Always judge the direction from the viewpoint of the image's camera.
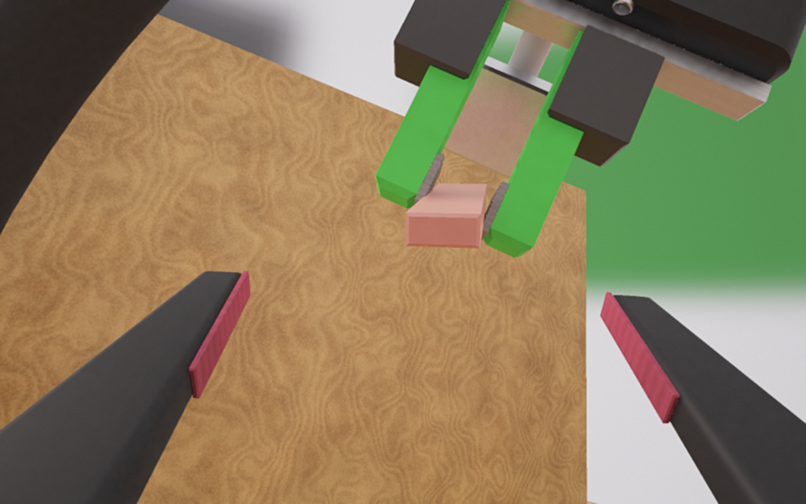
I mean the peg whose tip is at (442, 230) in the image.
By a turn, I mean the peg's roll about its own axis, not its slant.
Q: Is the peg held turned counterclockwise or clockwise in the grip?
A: counterclockwise
